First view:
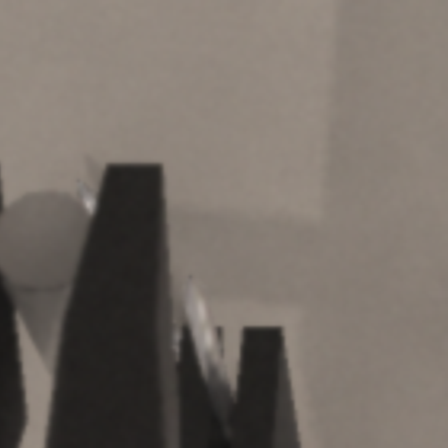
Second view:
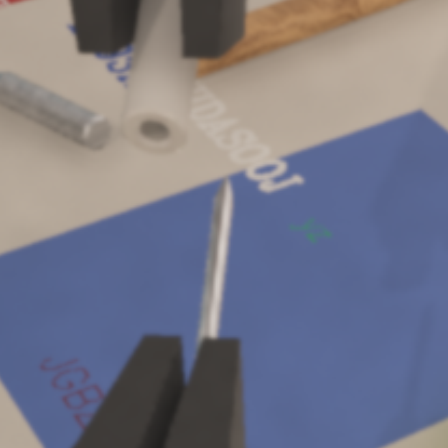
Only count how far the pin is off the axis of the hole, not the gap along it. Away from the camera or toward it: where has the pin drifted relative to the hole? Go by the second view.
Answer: Away from it
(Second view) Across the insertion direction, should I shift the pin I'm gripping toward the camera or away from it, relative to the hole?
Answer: I should shift it toward the camera.
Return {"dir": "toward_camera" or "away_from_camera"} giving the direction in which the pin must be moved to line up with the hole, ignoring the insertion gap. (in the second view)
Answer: {"dir": "toward_camera"}
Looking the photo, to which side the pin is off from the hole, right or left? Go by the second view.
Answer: Right
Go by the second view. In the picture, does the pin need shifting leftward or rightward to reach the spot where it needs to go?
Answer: It needs shifting leftward.
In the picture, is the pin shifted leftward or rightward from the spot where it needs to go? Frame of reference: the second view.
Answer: It's shifted rightward.
